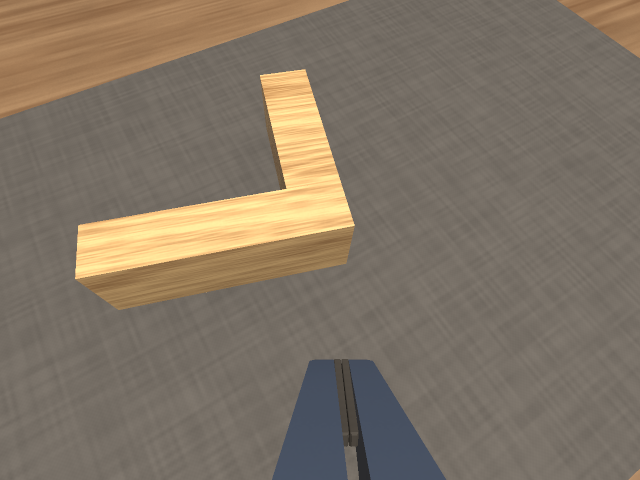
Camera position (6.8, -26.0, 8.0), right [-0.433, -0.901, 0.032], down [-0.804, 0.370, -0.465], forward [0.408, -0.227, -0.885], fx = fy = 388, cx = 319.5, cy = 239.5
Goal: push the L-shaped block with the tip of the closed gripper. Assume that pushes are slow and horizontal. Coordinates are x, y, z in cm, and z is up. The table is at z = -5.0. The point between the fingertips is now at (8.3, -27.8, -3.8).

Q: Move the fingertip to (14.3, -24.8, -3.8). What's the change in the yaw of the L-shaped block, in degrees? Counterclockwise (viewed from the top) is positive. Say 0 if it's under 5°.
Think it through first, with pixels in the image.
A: The push goes from (340, 364) to (183, 237).
In the image, it goes mostly left.
The center of mass is at (257, 204). Projected to the push's height, it's at (258, 208).
The push's line passes below the center of mass.
Pushing left, below the center of mass, turns it clockwise.
Answer: -22

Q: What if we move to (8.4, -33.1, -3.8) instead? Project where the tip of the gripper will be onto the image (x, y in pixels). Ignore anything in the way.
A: (483, 289)

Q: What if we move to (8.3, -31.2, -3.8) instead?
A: (435, 317)
